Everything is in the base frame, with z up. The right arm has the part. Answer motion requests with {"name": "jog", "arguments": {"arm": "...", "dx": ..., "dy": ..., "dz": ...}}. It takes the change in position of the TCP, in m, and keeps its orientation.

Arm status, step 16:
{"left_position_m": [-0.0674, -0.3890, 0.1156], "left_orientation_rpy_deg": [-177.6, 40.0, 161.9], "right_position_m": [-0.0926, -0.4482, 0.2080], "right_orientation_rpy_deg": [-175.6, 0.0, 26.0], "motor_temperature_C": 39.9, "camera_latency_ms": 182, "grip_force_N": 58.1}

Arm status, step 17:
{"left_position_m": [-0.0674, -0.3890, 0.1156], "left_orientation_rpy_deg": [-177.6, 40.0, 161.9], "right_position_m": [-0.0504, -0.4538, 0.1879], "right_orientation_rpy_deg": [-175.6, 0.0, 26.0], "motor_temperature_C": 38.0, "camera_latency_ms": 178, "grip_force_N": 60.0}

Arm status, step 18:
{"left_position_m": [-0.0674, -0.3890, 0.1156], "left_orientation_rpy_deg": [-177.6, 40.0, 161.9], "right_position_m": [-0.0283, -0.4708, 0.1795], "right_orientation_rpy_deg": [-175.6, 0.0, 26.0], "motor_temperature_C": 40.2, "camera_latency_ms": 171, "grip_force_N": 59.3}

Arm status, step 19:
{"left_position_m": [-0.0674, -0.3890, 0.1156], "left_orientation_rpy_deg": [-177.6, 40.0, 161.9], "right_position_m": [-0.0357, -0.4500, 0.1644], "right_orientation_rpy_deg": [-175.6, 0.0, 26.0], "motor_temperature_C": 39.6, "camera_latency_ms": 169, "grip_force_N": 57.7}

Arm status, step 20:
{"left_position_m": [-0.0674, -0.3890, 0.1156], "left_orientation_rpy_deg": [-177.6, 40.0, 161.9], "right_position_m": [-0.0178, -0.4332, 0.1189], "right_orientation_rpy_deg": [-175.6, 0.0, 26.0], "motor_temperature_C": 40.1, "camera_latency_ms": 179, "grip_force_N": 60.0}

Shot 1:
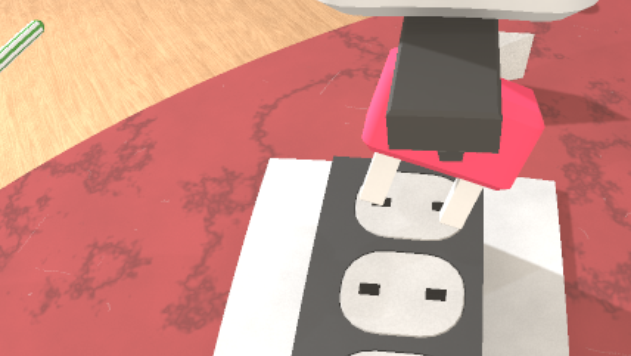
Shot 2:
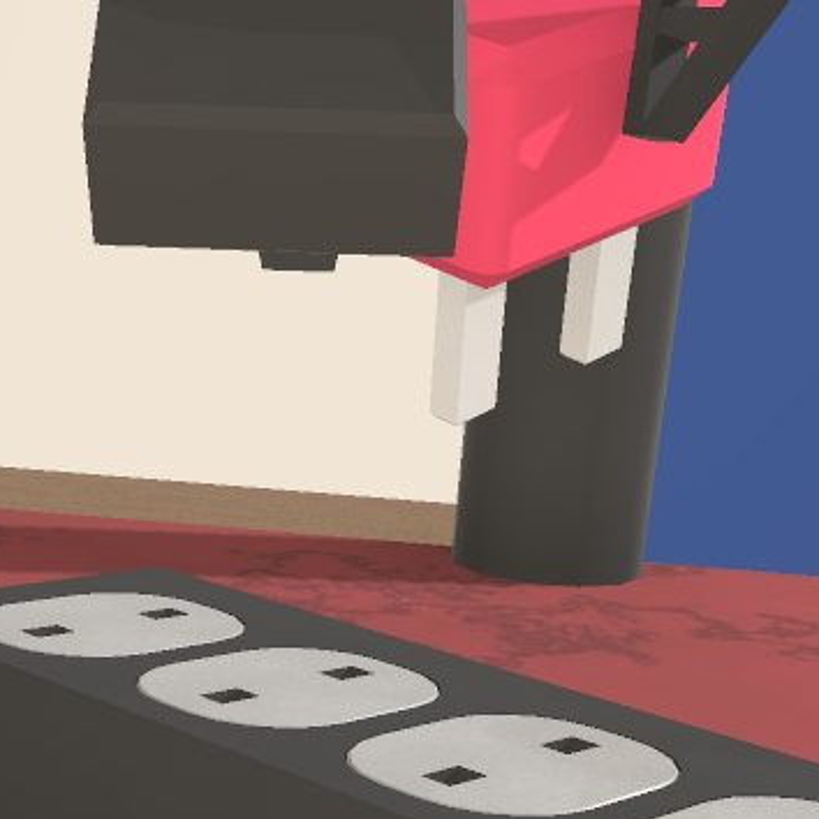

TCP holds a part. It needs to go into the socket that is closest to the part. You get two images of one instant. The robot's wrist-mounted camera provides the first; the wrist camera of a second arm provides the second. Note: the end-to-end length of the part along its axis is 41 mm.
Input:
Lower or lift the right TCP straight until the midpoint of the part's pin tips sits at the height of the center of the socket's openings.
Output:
{"name": "jog", "arguments": {"arm": "right", "dx": 0.0000, "dy": 0.0000, "dz": -0.0441}}
